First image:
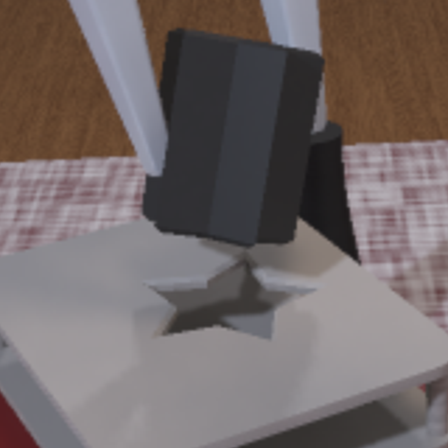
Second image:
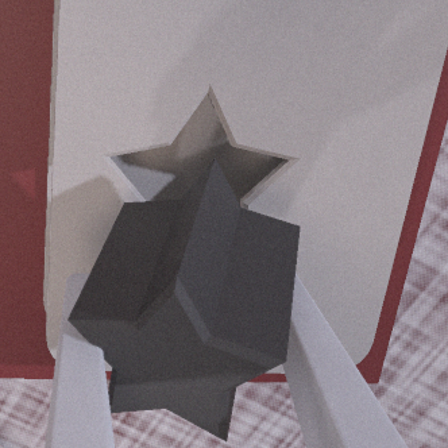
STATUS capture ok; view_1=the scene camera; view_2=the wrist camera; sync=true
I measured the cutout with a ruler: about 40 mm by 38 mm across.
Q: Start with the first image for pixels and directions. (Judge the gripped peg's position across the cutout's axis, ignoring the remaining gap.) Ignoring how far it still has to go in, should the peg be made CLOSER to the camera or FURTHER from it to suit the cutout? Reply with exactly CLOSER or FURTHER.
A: CLOSER
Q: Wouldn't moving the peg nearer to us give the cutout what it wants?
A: Yes
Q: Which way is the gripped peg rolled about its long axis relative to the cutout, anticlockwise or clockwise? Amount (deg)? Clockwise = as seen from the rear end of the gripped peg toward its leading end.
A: Anticlockwise, 2 deg
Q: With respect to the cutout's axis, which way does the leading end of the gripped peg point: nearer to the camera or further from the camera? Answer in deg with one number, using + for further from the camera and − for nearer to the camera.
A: -19
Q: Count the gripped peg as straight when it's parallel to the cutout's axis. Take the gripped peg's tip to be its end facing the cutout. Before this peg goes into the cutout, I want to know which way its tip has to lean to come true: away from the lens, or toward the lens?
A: Away from the lens
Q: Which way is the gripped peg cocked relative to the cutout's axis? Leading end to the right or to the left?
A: Left
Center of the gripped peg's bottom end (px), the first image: [212, 234]
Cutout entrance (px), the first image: [228, 297]
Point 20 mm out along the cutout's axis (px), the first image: [221, 216]
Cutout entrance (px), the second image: [197, 187]
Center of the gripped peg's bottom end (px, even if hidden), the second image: [207, 234]
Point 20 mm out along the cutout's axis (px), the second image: [220, 219]
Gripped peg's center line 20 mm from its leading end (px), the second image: [191, 289]
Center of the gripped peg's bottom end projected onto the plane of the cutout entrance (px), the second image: [193, 212]
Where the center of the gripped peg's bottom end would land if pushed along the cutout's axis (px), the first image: [217, 286]
